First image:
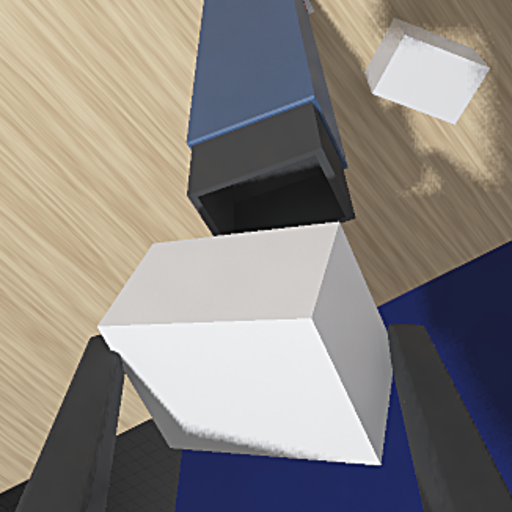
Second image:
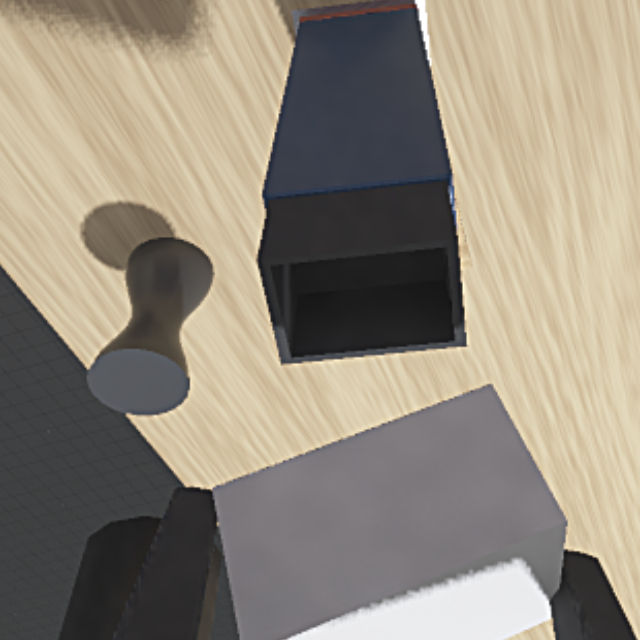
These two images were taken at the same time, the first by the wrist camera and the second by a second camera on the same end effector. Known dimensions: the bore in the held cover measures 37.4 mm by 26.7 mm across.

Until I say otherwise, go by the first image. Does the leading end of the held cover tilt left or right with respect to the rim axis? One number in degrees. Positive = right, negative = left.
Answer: 20

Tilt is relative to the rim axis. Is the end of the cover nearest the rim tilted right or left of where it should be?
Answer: right

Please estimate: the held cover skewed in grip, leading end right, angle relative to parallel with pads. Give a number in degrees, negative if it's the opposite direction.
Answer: 20

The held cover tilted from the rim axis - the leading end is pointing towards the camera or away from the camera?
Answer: away

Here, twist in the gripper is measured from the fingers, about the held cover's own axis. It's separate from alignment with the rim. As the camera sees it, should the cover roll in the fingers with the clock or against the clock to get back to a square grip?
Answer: with the clock

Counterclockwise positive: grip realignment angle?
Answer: -22°

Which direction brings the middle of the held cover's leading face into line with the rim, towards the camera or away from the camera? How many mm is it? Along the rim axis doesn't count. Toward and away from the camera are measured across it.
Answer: 7.9 mm away

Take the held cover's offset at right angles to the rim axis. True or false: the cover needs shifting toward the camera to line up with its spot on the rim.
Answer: False
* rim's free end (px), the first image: (272, 207)
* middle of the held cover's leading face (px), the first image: (269, 293)
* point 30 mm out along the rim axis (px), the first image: (280, 312)
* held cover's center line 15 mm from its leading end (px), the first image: (243, 359)
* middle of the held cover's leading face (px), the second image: (368, 485)
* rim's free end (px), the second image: (365, 304)
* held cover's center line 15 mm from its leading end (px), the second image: (403, 586)
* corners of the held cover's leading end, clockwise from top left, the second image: (211, 486), (491, 381), (491, 485), (256, 580)
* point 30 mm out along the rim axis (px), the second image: (366, 438)
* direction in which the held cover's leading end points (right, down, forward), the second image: [-0.32, -0.57, 0.76]
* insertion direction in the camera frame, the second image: [-0.01, -0.47, 0.88]
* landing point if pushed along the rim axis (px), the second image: (366, 339)
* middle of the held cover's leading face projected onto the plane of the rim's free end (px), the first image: (262, 183)

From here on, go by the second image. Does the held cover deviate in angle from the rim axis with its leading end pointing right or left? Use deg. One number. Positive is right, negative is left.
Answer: -18

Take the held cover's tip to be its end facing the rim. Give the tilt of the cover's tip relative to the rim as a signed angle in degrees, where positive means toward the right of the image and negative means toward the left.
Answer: -18°
